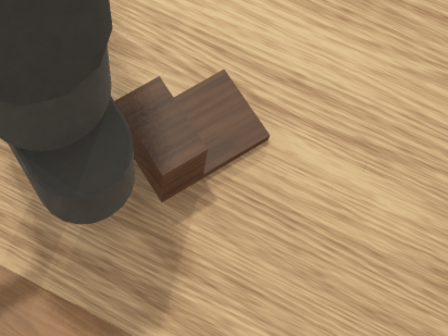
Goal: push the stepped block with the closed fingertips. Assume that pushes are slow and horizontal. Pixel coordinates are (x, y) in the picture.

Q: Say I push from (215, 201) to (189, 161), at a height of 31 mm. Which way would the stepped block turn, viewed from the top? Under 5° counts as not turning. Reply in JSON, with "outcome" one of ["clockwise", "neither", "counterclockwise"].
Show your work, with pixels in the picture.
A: In the picture, it goes mostly up.
The center of mass is at (171, 137). Projected to the push's height, it's at (172, 133).
The push's line passes through the center of mass.
Pushing up, through the center of mass, slides it with almost no turn.
Answer: {"outcome": "neither"}
